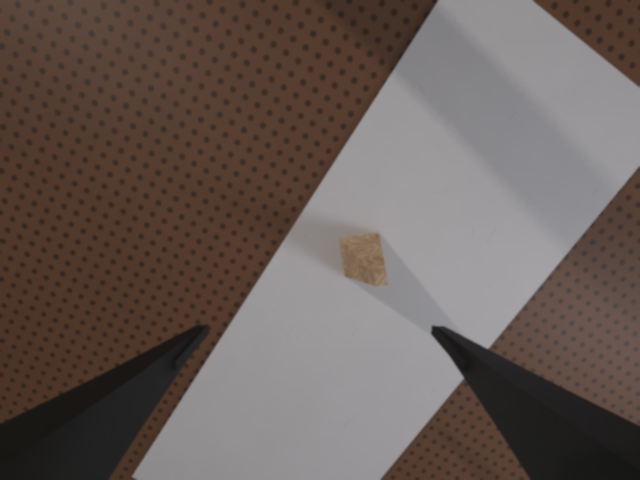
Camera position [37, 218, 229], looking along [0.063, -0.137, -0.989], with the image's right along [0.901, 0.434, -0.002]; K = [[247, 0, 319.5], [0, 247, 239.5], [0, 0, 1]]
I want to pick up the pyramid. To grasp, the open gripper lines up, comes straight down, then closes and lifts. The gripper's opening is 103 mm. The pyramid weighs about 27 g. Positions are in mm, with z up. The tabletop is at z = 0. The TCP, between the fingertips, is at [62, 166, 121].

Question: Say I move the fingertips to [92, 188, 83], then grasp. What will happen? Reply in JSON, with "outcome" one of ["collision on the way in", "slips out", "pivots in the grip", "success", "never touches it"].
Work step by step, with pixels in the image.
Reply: Open fingertips: [295, 286] and [463, 286]
Their height above the table: 83 mm
Way in: clear.
Between the pads: nothing. They close 6 mm short of it.
Answer: {"outcome": "never touches it"}
